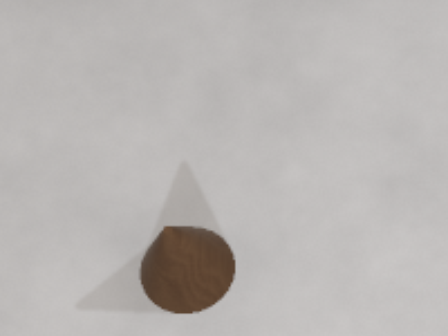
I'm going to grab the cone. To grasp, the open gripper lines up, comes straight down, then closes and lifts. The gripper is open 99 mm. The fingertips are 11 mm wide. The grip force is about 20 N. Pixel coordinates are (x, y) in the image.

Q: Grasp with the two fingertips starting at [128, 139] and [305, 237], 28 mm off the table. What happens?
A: The fingers miss it, and close on air.
